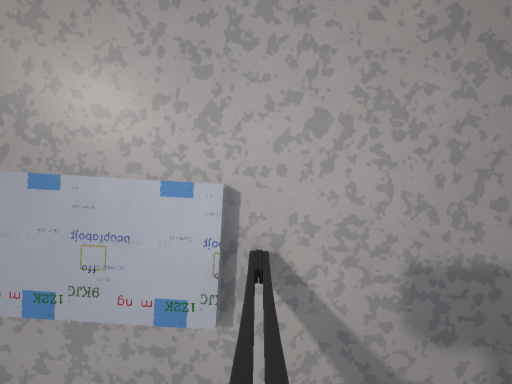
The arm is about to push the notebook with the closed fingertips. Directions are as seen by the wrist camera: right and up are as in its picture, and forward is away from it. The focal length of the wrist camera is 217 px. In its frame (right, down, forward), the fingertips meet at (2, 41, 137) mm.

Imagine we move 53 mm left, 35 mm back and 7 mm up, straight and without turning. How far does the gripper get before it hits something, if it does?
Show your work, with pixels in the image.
Path of the gripper's tip: (258, 256) to (147, 263)
Height above the table: 5 mm to 40 mm
Nothing is in the way.
Answer: All the way
